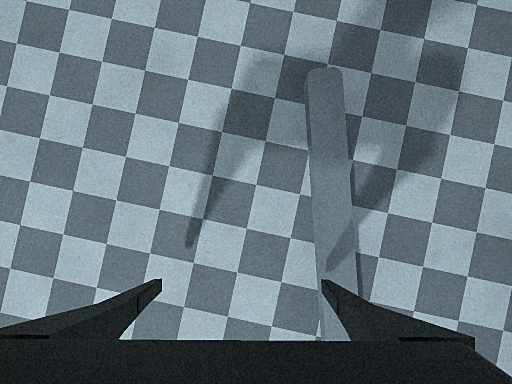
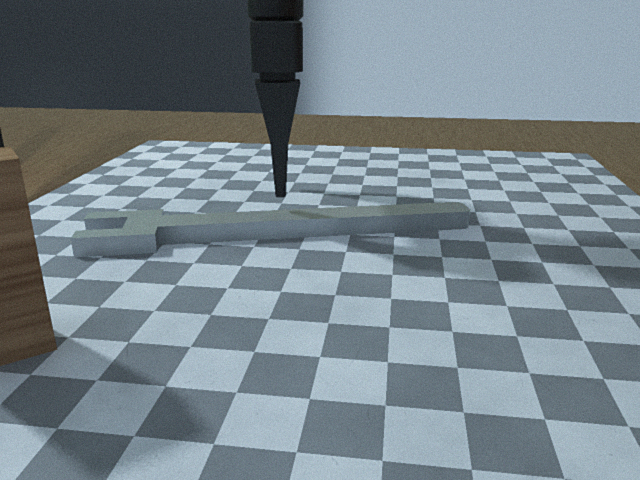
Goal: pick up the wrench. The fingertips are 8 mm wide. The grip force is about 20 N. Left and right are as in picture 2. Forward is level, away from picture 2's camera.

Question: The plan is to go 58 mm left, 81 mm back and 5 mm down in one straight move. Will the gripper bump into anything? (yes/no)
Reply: no
